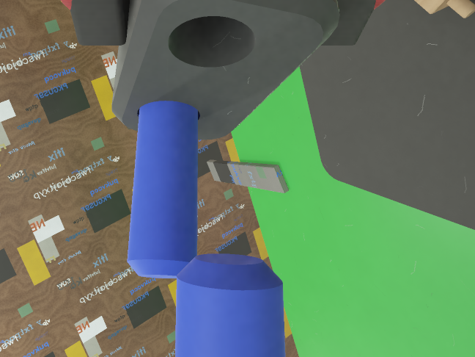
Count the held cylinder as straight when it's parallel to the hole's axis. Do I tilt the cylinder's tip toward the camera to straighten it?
No.
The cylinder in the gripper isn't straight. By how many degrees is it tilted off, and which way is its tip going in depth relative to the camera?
14°, tip toward the camera
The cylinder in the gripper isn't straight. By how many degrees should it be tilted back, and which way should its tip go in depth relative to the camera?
14°, tip away from the camera
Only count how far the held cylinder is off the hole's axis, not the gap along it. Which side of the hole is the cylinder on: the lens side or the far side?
the far side
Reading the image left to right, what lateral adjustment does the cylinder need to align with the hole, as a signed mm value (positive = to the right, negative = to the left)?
-1.6 mm
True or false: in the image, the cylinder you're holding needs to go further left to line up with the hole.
True
